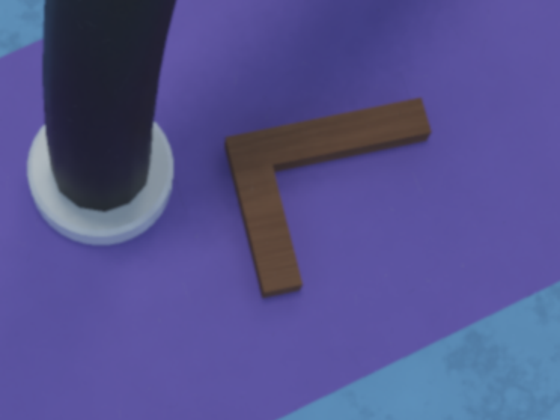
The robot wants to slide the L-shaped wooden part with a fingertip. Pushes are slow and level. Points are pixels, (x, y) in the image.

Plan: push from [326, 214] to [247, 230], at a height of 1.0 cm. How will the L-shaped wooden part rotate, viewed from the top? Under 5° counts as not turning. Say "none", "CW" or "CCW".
CW
